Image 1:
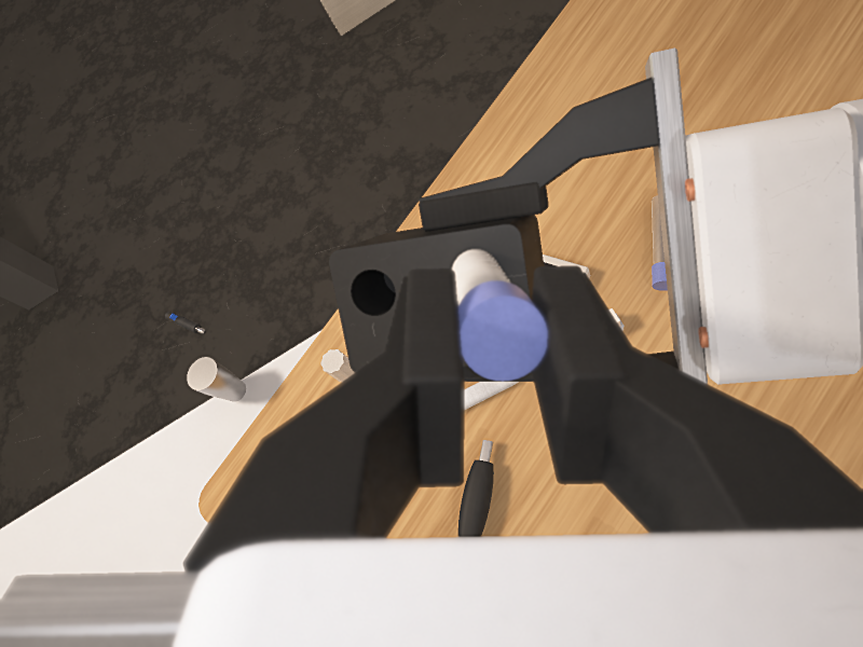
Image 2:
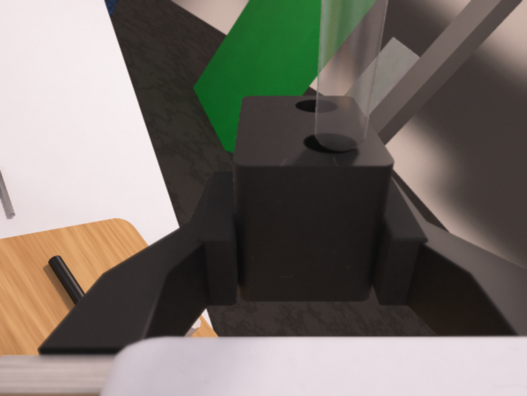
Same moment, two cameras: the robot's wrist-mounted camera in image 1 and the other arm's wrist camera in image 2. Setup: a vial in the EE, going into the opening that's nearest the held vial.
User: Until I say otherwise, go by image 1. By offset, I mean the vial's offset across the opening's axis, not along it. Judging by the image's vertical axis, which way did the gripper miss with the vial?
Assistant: Up
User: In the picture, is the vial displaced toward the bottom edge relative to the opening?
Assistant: No
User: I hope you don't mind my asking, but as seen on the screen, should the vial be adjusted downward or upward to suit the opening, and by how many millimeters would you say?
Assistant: Downward, 2.0 mm
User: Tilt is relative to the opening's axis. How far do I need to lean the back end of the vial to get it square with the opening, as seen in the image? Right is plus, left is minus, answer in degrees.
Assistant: -15°
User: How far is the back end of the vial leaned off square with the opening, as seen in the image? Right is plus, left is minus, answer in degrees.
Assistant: 15°
